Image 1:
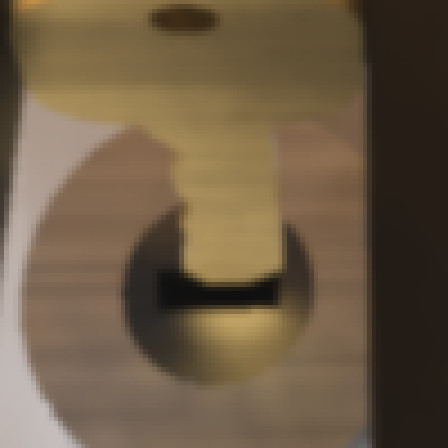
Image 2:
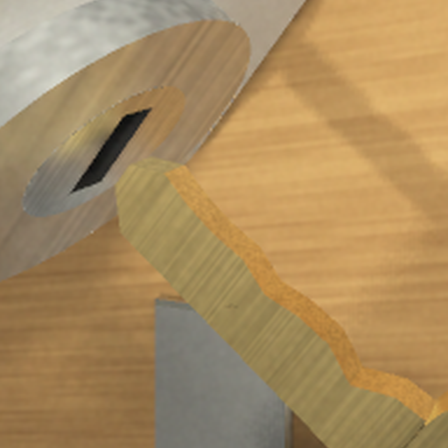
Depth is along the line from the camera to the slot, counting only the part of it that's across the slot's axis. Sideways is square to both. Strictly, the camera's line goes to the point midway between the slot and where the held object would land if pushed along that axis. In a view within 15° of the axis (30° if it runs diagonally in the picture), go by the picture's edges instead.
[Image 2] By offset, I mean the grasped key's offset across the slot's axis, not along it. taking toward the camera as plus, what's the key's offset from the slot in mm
-1 mm
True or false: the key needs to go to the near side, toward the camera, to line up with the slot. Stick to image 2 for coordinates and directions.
True
